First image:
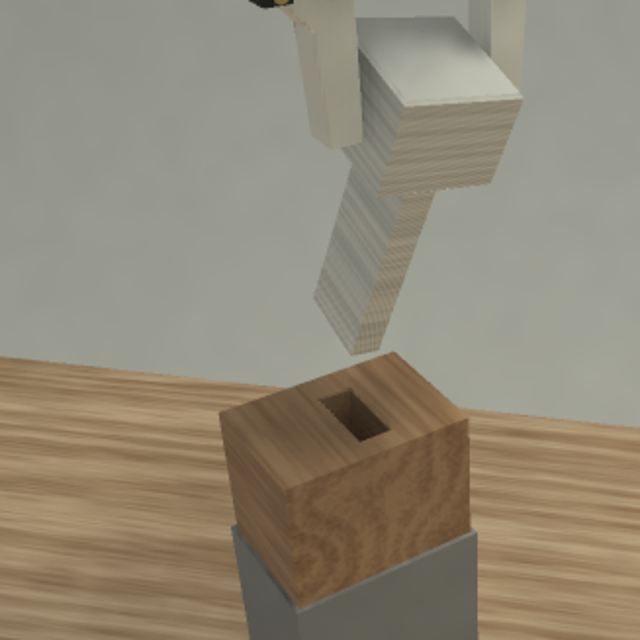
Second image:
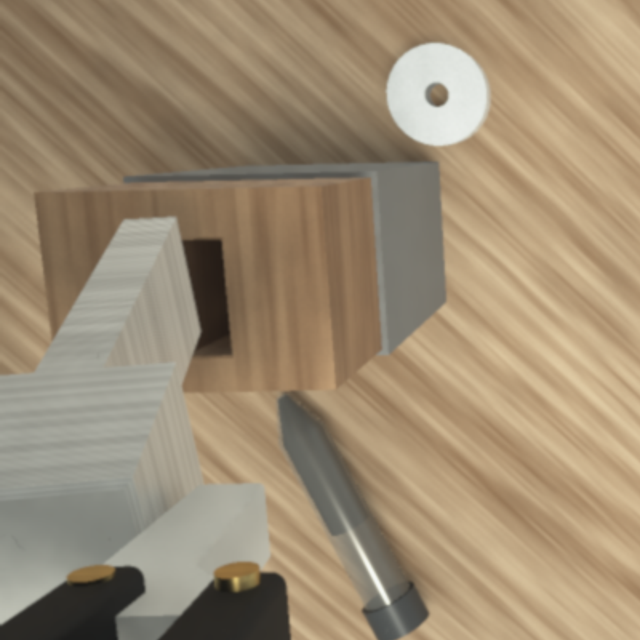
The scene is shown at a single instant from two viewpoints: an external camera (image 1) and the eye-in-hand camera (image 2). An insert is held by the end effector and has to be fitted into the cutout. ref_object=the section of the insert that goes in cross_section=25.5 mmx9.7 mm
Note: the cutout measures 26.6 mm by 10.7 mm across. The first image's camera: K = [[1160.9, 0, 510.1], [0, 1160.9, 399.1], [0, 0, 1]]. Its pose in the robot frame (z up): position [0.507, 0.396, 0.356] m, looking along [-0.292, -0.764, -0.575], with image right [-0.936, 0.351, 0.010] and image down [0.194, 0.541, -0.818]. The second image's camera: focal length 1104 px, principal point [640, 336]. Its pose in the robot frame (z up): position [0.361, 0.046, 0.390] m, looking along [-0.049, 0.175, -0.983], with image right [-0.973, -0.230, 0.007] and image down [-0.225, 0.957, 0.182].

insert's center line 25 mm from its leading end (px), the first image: [364, 265]
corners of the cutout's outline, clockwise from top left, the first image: [319, 399], [349, 388], [390, 428], [360, 440]

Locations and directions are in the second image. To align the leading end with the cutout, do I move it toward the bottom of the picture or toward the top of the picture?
down

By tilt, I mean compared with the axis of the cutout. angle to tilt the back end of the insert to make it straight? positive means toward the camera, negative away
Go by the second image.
-3°
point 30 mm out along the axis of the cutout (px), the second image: [144, 321]
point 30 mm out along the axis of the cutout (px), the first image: [347, 332]
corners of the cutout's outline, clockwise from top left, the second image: [172, 240], [220, 239], [231, 355], [184, 356]
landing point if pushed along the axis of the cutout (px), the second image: [214, 260]
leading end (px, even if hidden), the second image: [164, 275]

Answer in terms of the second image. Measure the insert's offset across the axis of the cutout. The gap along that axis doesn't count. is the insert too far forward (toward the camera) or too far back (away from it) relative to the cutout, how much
too far forward, 5.9 mm
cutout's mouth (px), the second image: [202, 298]

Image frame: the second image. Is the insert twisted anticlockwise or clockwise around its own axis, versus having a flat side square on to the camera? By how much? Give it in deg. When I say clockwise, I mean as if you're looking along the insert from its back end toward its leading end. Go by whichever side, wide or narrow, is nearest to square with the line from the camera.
31° anticlockwise
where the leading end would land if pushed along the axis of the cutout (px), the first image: [351, 397]
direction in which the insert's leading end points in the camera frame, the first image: [-0.32, 0.66, 0.68]
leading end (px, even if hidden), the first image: [345, 325]
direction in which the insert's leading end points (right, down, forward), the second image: [-0.17, -0.48, 0.86]
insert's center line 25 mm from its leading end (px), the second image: [136, 336]
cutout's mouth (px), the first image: [354, 413]

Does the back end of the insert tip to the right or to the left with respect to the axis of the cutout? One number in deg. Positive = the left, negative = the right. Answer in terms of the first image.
-16

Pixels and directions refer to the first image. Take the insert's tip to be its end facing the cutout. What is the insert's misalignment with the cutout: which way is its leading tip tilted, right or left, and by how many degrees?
Left, 16 degrees
